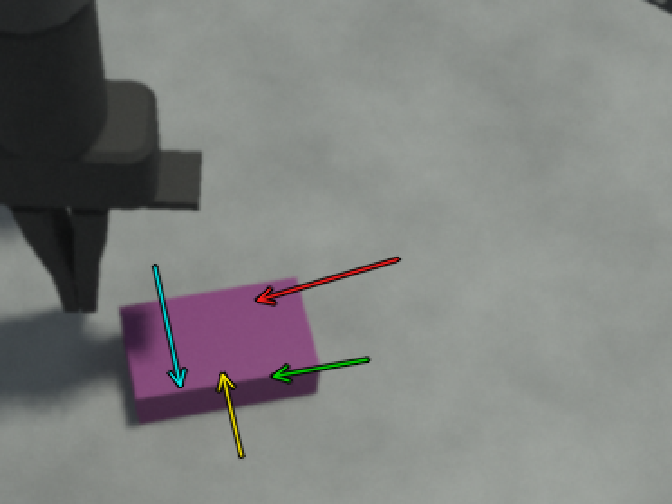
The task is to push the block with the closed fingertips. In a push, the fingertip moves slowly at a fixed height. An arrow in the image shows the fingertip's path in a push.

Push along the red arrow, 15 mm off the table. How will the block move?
It slides, and turns counterclockwise by about 10° (seen from above).
